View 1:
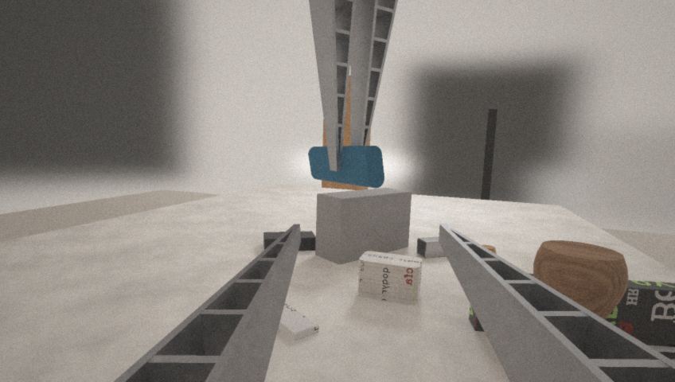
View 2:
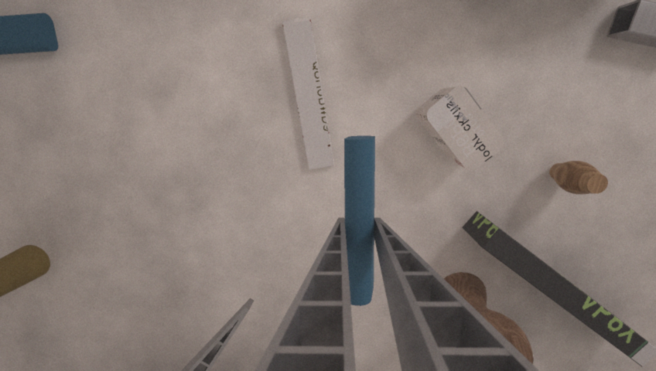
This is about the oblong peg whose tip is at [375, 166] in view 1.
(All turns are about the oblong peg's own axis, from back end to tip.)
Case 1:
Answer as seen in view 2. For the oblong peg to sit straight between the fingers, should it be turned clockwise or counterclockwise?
counterclockwise

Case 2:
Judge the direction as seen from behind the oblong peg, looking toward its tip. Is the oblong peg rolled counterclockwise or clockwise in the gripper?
clockwise

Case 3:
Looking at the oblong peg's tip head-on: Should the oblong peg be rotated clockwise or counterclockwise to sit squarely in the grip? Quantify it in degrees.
clockwise, 10.1°

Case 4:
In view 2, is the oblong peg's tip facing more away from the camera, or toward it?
away
